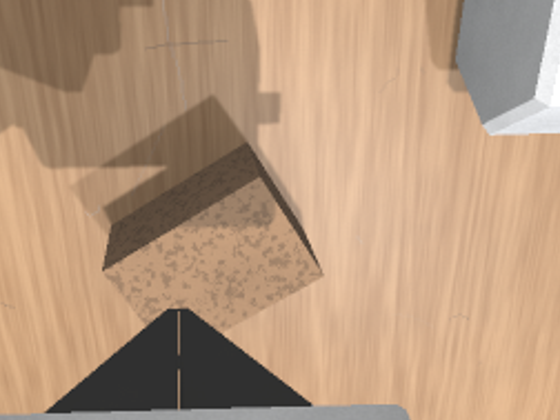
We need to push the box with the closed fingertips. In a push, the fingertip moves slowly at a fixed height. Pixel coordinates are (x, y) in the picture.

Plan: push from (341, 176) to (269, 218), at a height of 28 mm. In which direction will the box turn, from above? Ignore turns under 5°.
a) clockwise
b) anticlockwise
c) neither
c
